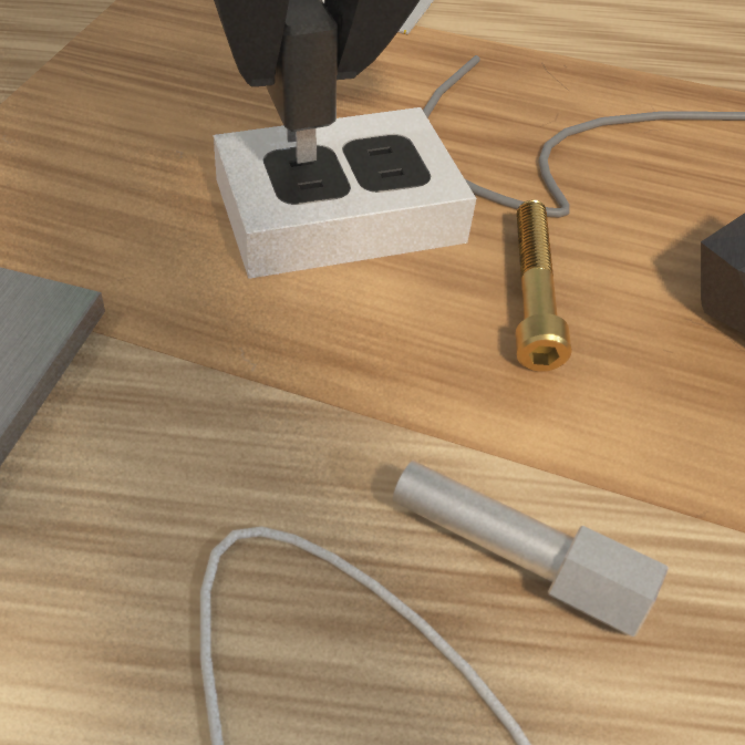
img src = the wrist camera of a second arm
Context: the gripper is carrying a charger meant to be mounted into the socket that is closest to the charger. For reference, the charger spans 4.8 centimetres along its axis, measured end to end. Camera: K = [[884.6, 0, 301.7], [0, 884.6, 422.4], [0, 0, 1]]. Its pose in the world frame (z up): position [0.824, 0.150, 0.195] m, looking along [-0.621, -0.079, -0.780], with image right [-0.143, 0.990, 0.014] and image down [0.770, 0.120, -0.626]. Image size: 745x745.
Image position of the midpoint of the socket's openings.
(306, 173)

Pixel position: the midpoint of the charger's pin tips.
(301, 151)

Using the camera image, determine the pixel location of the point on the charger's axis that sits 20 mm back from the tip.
(300, 94)

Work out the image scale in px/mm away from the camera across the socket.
1.8

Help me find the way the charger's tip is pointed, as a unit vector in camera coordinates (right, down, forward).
[0.02, 0.64, 0.76]

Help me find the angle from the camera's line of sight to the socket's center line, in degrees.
55

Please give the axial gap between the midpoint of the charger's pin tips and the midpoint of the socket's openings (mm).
5.7

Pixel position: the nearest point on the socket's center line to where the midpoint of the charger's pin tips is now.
(306, 158)

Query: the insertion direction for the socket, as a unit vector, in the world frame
[0.00, 0.00, -1.00]

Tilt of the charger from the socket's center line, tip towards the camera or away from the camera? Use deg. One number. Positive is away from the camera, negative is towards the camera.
-1

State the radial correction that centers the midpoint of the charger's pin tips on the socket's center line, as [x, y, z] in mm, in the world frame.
[4.0, 2.2, 0.0]

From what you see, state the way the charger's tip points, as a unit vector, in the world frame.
[0.02, 0.04, -1.00]

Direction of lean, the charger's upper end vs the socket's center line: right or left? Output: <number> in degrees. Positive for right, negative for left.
-2

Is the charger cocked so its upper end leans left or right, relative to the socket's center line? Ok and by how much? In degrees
2° left

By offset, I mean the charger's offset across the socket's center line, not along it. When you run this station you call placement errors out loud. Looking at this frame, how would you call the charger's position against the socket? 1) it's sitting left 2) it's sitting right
1

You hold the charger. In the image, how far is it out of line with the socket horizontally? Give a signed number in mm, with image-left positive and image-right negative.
+1.7 mm

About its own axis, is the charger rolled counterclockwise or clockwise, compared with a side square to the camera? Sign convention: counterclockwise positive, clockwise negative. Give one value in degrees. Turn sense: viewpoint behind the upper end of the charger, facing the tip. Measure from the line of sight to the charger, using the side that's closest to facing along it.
14

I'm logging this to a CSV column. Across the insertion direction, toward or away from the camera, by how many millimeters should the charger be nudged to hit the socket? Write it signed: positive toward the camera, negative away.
4.2

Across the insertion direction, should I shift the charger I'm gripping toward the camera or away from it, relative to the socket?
I should shift it toward the camera.

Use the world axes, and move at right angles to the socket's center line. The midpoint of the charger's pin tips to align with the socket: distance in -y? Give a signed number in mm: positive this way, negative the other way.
-2.2
